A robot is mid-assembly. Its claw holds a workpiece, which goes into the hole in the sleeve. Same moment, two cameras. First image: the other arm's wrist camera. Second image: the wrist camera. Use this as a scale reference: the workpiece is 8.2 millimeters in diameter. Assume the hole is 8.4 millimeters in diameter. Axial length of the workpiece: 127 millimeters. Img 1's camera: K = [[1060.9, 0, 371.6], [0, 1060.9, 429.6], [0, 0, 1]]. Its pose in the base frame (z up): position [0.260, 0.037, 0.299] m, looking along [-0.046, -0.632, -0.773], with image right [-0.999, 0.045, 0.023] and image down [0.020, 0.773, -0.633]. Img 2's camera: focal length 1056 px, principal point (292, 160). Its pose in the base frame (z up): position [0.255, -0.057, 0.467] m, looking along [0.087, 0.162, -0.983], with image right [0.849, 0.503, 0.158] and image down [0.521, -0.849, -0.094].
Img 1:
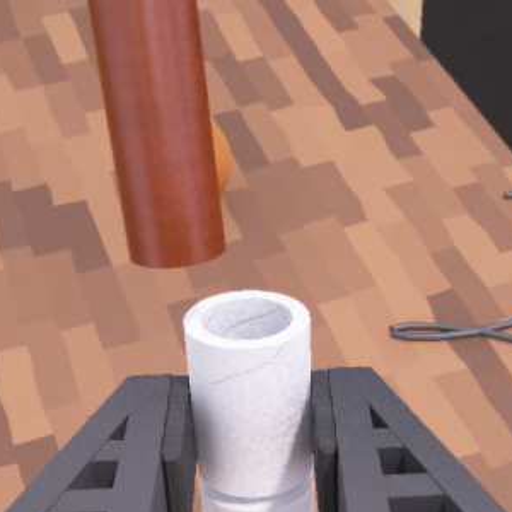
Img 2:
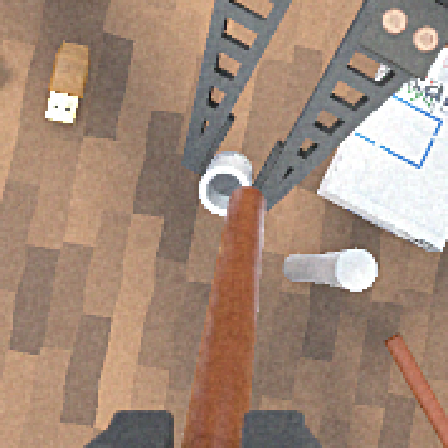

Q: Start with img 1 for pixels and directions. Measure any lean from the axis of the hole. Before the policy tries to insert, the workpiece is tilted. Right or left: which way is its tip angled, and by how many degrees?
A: Right, 2.5 degrees

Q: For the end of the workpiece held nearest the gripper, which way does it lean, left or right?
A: left

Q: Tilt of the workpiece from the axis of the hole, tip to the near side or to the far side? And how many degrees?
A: 5.1° to the near side

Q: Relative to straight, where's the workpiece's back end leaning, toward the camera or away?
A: It's leaning away from the camera.

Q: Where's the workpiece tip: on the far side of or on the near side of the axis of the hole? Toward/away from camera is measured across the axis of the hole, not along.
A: near side

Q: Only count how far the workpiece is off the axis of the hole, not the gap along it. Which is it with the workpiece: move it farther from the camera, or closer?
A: Move it farther from the camera, 1 mm.

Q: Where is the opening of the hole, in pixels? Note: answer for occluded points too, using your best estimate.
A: (246, 318)

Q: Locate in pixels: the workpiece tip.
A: (177, 251)

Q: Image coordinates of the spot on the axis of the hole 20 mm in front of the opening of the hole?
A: (232, 94)

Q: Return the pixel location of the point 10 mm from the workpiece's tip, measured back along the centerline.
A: (161, 133)

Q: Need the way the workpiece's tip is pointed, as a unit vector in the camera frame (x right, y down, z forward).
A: [0.05, 0.88, 0.48]

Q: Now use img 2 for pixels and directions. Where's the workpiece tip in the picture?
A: (246, 204)

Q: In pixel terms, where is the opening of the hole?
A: (224, 190)

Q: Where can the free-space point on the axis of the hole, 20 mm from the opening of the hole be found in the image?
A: (218, 209)

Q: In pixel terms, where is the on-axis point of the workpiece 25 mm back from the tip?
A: (241, 242)

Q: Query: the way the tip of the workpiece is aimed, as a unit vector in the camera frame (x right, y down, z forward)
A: [0.00, -0.26, 0.96]

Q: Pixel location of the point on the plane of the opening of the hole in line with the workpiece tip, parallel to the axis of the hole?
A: (248, 197)

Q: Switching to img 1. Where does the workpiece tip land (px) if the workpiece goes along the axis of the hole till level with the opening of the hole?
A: (185, 327)

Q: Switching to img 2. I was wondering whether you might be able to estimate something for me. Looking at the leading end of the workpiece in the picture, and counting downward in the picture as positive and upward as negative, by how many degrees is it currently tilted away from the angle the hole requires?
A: -5.7°

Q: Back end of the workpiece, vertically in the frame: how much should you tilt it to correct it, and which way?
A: 5.7°, up

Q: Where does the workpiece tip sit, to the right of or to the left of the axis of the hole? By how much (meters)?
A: 0.005 m right

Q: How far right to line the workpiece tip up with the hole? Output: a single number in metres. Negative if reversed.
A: -0.005
